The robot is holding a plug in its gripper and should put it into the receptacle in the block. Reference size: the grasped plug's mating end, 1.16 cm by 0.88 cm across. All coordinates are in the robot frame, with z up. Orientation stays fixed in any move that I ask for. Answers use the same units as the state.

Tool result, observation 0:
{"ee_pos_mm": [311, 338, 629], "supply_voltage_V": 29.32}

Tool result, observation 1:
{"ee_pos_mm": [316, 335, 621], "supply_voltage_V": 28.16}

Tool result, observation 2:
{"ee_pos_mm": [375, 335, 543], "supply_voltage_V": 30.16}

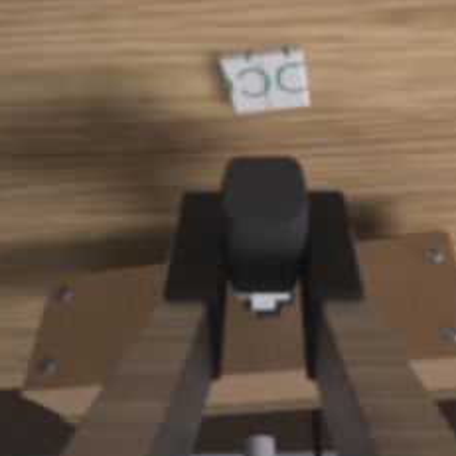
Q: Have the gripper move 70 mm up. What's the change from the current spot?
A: [0, 0, 70]

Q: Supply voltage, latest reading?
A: 30.16 V
